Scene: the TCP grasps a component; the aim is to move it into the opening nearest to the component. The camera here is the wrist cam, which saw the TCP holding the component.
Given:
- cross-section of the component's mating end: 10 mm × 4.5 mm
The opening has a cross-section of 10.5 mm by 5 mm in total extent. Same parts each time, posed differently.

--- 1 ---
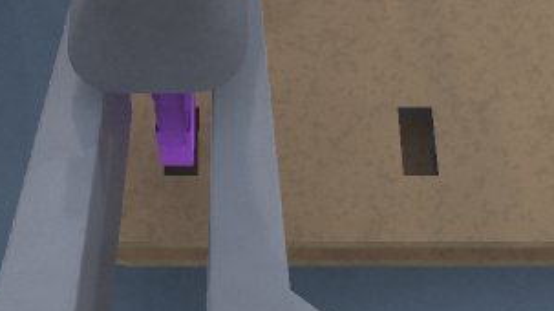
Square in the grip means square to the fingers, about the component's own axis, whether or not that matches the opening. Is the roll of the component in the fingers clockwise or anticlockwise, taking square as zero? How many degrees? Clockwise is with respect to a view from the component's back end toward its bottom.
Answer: 0°
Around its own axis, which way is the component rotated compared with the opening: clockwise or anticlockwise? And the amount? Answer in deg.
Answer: 0°
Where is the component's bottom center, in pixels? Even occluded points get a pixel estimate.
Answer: (178,133)

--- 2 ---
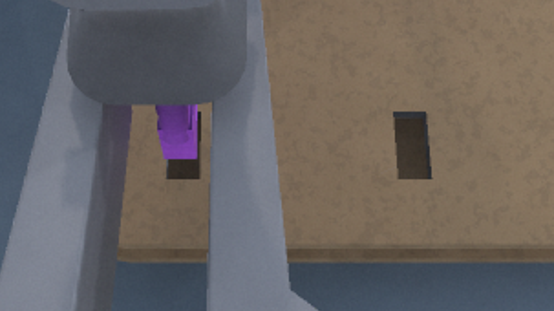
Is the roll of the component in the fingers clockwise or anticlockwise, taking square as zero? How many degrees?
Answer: 0°
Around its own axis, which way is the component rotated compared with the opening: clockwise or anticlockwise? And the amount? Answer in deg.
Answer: 0°
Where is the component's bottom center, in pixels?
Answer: (181,126)

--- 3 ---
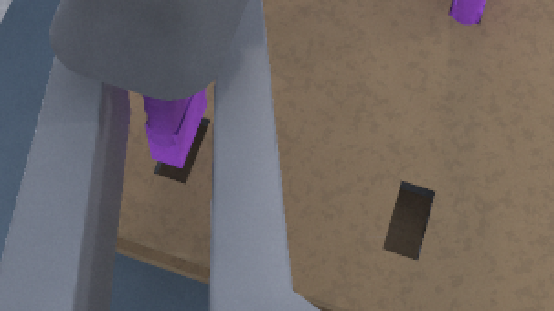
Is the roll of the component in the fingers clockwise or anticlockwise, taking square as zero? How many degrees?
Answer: 19° clockwise
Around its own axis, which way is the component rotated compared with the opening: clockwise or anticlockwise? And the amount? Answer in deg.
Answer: 0°
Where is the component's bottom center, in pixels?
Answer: (179,133)

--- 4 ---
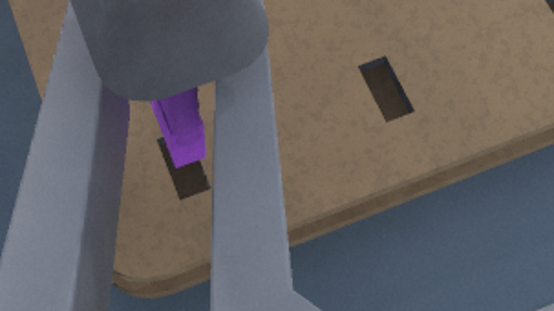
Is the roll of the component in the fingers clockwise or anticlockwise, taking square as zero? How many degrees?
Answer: 22° anticlockwise
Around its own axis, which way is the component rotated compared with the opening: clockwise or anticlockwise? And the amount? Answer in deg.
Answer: 0°
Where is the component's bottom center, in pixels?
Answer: (178,133)

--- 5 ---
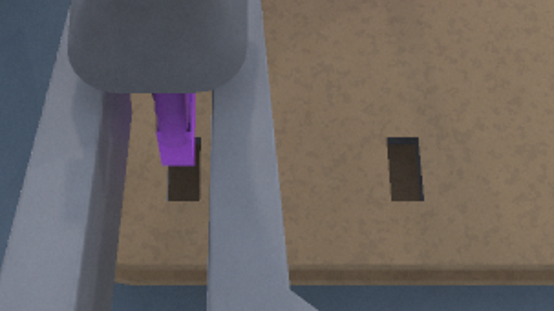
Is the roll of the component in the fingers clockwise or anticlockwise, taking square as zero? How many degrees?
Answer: 0°
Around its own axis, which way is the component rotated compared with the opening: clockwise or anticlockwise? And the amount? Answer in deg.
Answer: 0°
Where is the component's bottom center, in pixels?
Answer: (179,133)

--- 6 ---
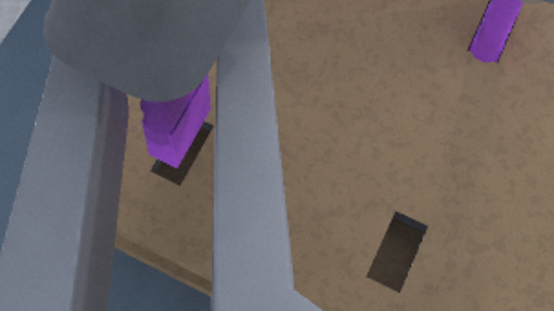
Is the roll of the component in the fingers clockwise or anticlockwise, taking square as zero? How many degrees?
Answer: 27° clockwise
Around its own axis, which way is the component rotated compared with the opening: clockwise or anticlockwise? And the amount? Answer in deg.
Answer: 0°
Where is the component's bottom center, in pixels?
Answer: (180,133)

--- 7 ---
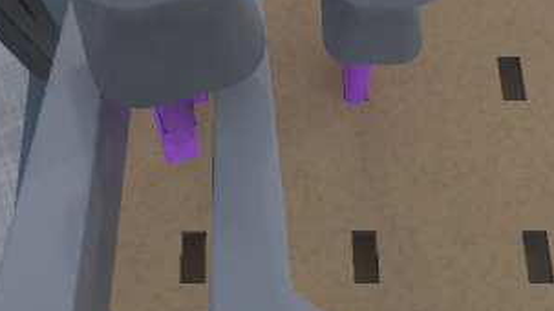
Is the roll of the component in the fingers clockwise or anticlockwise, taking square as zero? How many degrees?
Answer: 17° anticlockwise
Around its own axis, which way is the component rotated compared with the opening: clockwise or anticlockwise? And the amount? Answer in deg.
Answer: 17° anticlockwise
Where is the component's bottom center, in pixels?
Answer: (173,128)

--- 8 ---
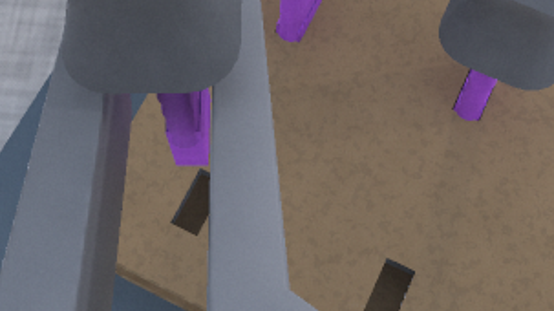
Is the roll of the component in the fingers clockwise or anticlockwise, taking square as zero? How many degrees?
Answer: 1° clockwise
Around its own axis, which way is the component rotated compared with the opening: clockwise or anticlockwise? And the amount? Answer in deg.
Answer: 26° anticlockwise
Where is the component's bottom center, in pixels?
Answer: (194,133)
